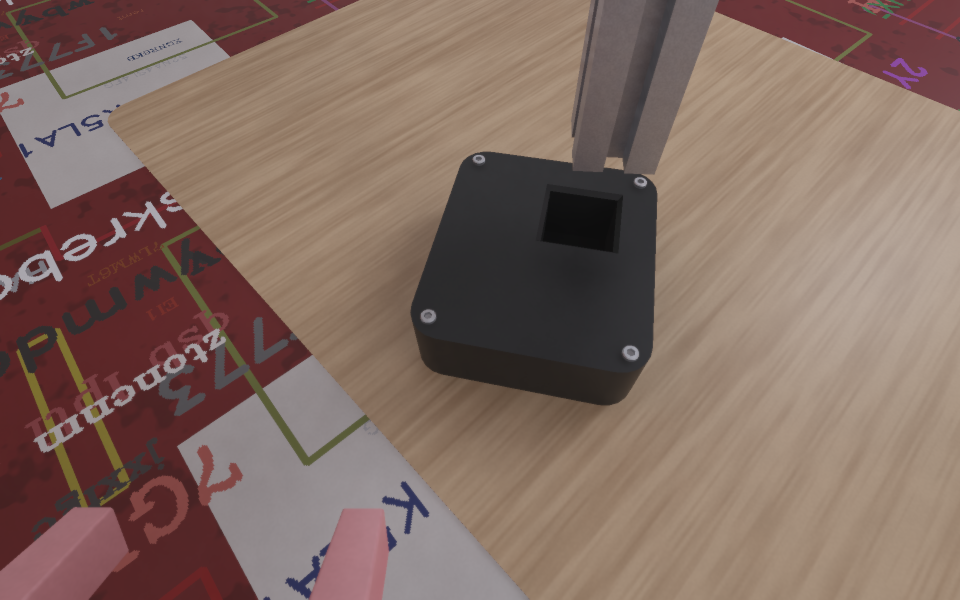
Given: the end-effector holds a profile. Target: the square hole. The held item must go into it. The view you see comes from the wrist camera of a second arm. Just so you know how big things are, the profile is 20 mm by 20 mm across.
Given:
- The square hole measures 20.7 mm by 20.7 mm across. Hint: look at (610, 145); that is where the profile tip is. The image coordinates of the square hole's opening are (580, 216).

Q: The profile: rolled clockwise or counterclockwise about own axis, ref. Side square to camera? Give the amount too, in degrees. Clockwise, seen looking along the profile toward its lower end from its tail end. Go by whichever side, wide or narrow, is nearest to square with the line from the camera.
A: 13° counterclockwise

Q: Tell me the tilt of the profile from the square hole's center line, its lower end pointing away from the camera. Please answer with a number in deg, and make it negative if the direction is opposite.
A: 0

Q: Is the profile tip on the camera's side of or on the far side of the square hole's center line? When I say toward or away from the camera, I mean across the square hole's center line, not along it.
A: far side

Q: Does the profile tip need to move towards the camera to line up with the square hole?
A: yes

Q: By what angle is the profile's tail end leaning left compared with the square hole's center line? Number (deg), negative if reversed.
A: 0

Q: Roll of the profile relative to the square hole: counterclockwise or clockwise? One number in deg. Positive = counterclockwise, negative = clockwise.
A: 8

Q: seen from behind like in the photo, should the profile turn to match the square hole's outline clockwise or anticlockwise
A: clockwise

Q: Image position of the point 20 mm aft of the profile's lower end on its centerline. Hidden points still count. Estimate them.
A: (629, 73)

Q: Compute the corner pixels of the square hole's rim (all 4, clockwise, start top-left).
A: (550, 187), (618, 197), (613, 249), (541, 237)

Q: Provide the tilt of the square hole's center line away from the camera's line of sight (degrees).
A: 44

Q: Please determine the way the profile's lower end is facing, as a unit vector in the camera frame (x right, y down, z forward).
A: [0.01, 0.55, 0.83]

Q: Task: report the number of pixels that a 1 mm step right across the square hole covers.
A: 3.4

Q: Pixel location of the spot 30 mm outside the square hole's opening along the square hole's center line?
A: (600, 132)

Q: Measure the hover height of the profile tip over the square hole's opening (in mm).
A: 24.1

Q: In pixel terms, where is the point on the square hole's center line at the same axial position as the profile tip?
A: (595, 151)

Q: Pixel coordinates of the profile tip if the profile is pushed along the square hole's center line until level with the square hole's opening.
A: (594, 211)
